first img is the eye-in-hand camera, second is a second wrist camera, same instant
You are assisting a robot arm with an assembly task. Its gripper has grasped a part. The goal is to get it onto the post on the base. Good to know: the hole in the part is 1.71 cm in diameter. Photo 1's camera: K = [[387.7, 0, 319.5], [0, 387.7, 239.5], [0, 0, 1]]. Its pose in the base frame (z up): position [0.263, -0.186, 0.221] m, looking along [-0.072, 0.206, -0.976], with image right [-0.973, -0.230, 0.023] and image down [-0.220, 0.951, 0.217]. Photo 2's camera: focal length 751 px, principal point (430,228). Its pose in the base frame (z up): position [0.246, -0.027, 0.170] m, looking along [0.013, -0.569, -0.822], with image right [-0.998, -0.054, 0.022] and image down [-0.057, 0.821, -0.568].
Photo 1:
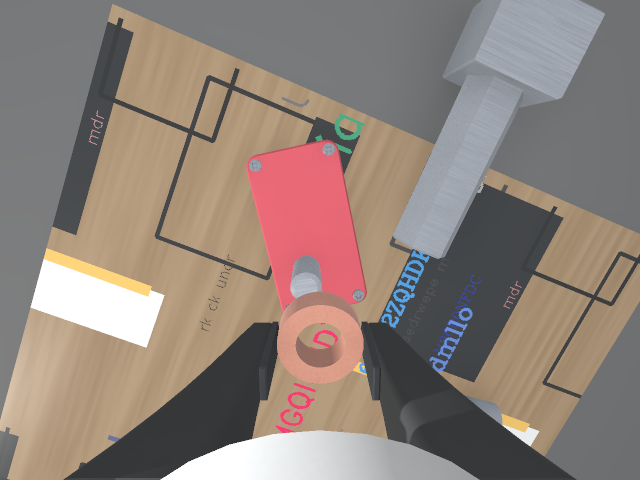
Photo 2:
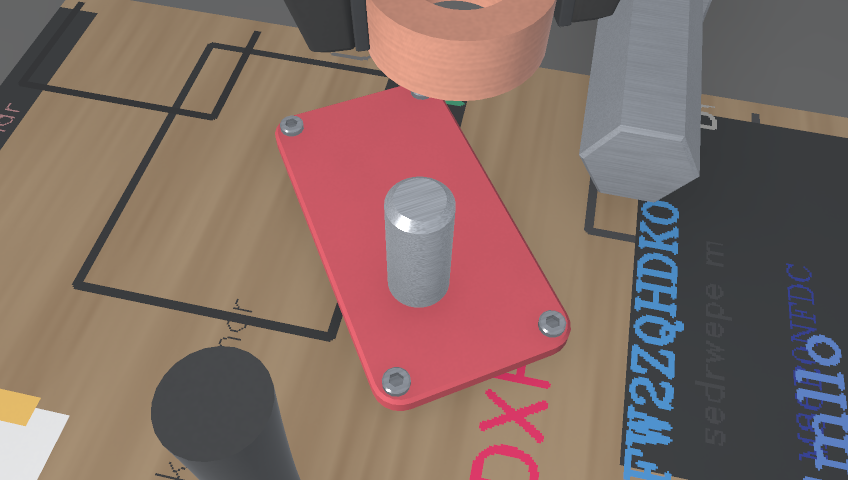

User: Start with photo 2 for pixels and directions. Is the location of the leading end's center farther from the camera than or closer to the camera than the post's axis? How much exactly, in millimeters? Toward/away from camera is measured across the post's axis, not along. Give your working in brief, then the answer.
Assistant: Photo 2: leading end at (456,35), post at (420,199)
Photo 1: leading end at (319,328), post at (306,288)
Let g be the gap along the axis, d the offset away from photo 2's camera, and s the offset to the right in photo 2
s ≈ 5.5 mm
In photo 2 it looks 27.3 mm out along the axis: 0.6 g + 0.8 d - 0.02 s = 27.3
In photo 1 it looks 14.7 mm out along the axis: 0.34 g - 0.93 d + 0.16 s = 14.7
Solving: g = 44.0 mm, d = 1.2 mm
=> Farther, 1.2 mm
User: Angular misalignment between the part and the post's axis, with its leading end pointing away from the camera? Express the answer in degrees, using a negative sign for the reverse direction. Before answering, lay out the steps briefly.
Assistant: If it were straight, the part would be seen about 49° from end-on
It's seen about 48° from end-on
Its tail end leans 49 - 48 = 1° closer to the camera, so its leading end points farther from the camera
=> 1
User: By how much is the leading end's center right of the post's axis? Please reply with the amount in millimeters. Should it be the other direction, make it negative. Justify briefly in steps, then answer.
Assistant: Leading end at (456,35), post at (420,199)
Gap along the axis ≈ 44.1 mm
Pushed straight on, it lands at (445,195)
Its miss has a component of 25.6 px right
Scale that way ≈ 4.68 px/mm
Offset = 25.6 / 4.68 = 5.5 mm
=> 5.5
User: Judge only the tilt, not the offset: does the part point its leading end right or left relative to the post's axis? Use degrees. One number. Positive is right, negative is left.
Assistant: -1
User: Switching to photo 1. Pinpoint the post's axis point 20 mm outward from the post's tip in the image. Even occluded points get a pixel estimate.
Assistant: (305,304)
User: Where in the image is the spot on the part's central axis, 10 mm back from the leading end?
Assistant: (320,341)
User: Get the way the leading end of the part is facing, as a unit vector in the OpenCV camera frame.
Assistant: [-0.03, -0.24, 0.97]
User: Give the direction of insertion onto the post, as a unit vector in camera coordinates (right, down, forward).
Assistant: [-0.02, -0.22, 0.98]
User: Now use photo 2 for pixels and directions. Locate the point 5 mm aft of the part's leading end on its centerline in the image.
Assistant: (458,11)
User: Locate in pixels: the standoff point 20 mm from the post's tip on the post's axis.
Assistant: (421,136)
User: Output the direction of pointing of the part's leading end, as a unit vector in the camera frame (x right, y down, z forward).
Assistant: [-0.03, 0.55, 0.84]
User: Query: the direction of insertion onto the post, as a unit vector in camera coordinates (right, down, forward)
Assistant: [-0.02, 0.57, 0.82]
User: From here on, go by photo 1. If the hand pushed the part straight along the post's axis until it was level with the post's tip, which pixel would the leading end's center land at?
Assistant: (317,288)
